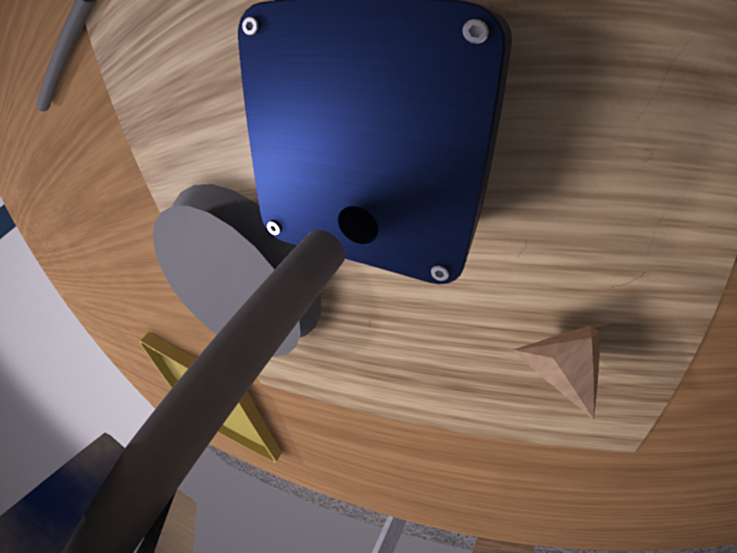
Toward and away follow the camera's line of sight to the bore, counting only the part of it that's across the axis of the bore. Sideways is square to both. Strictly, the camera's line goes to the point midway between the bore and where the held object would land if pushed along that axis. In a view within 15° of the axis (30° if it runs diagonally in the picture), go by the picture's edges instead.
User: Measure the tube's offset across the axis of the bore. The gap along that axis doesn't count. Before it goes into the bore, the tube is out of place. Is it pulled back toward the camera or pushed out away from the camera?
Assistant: Pushed out
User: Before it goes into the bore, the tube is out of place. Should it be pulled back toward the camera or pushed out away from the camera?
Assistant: Pulled back
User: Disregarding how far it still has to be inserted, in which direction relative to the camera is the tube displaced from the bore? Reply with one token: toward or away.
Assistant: away
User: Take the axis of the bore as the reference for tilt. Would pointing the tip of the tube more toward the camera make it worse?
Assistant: Yes
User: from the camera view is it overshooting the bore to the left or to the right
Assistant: to the left
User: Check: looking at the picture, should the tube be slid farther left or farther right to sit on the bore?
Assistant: Farther right
